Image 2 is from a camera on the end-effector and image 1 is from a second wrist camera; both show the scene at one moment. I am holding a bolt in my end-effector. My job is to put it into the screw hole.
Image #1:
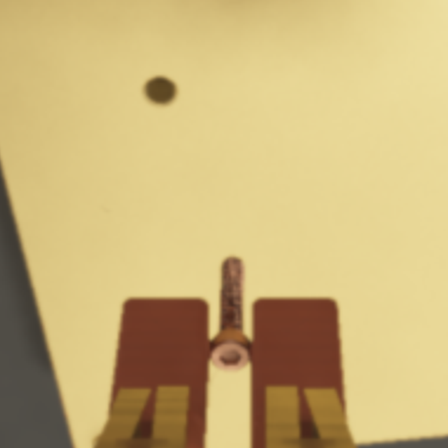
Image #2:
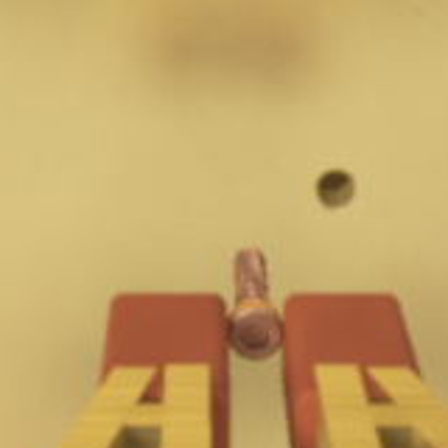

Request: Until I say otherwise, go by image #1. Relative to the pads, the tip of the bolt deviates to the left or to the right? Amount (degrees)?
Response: 0°

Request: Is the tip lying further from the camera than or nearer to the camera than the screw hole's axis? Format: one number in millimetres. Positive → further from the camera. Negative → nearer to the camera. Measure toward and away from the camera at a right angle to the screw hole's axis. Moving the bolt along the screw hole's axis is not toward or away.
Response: 3.8

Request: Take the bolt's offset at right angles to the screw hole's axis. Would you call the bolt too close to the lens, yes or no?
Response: No

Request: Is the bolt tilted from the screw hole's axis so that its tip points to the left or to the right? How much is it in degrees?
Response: 0°
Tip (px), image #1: [232, 265]
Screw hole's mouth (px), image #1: [160, 91]
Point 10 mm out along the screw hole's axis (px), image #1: [155, 129]
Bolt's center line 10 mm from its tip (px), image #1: [231, 318]
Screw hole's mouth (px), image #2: [335, 190]
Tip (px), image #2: [249, 261]
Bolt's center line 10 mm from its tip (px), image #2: [252, 303]
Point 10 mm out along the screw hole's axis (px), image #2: [343, 221]
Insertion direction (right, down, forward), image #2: [0.00, -0.20, 0.98]
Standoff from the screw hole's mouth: 33.8 mm
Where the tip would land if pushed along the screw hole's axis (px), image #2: [239, 150]
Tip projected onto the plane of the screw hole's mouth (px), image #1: [236, 119]
